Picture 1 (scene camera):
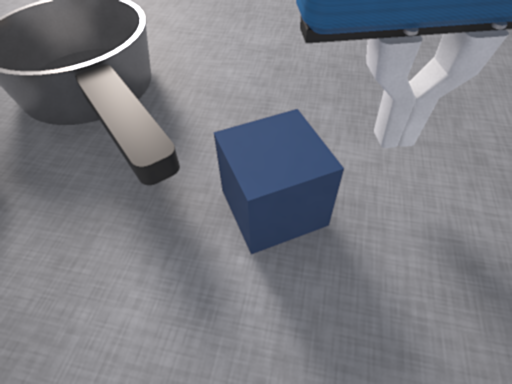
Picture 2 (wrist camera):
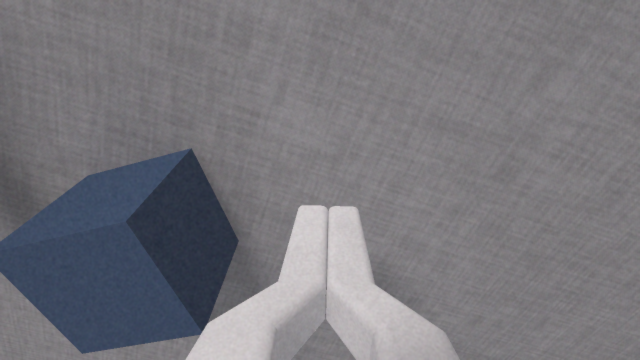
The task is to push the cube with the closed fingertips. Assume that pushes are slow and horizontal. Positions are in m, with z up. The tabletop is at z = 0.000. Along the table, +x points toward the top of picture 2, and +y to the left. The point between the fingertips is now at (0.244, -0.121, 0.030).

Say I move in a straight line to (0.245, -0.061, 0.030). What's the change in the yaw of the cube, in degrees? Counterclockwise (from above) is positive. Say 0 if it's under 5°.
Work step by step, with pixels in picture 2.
The push goes from (327, 226) to (135, 219).
In picture 2, it goes mostly left.
The center of mass is at (139, 246). Projected to the push's height, it's at (128, 260).
The push's line passes above the center of mass.
Pushing left, above the center of mass, turns it counterclockwise.
Answer: 27
